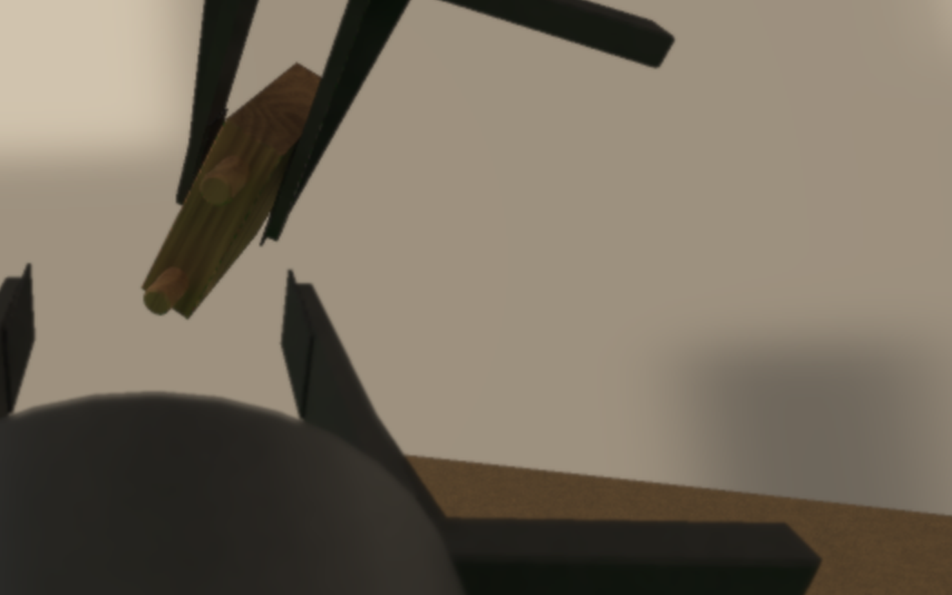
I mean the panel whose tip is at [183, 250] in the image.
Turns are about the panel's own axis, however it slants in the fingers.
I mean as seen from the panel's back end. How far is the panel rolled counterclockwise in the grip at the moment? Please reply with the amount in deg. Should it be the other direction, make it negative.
+11
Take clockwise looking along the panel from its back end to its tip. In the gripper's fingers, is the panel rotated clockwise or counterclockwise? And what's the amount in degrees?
11° counterclockwise
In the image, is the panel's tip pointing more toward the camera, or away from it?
toward
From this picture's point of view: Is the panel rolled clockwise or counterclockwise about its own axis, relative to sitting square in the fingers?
clockwise
